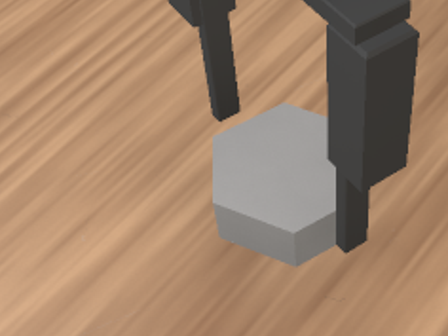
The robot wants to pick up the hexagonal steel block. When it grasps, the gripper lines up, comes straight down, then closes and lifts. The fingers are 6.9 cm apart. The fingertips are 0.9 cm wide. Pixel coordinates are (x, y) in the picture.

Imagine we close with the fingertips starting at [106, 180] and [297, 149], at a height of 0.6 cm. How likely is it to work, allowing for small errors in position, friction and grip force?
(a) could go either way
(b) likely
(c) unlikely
c
